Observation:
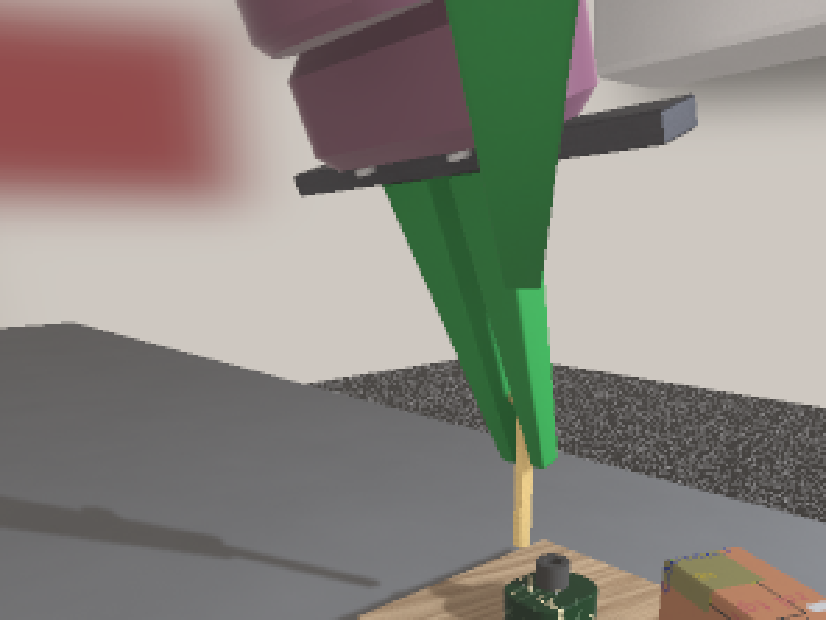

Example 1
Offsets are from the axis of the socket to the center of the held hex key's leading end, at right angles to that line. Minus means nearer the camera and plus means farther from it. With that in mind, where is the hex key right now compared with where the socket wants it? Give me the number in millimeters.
+9 mm
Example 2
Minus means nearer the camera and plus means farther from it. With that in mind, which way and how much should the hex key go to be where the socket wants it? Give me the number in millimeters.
-9 mm
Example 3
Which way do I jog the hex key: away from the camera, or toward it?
toward
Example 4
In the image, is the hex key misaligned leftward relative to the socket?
Yes
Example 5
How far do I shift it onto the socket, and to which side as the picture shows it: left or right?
10 mm to the right
